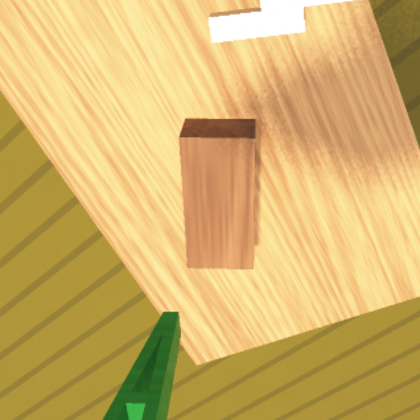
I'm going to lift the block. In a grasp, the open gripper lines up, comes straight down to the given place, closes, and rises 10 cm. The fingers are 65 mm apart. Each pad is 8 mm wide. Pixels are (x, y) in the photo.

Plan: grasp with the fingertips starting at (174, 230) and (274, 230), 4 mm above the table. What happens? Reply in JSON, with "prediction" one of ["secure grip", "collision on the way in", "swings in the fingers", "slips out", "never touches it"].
{"prediction": "secure grip"}
